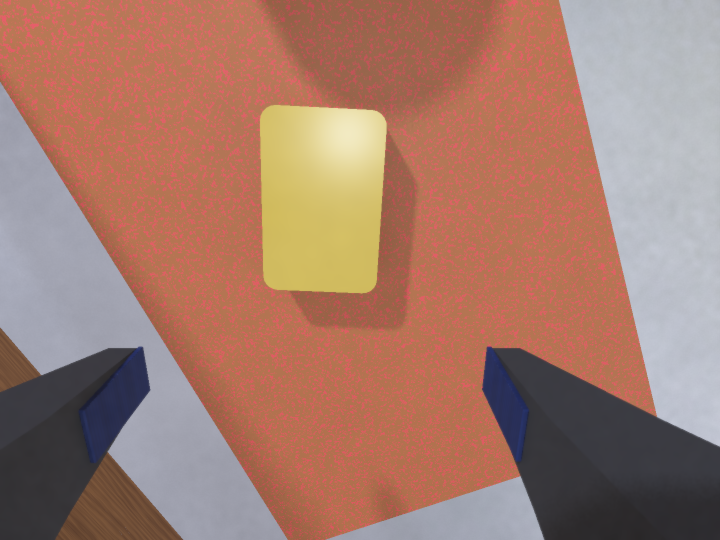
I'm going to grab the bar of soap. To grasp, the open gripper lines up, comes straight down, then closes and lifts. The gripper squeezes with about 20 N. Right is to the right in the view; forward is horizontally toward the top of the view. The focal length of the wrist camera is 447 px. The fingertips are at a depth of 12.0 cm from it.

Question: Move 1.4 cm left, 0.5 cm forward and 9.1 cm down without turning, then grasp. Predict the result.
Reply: It's held firmly, and lifts cleanly.

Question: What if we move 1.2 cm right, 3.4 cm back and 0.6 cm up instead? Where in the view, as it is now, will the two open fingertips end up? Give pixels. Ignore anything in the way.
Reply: (199, 484) and (519, 483)

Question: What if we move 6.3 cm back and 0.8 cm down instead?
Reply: (186, 523) and (460, 522)

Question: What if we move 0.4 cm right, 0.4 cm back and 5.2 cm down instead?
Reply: (220, 305) and (456, 305)
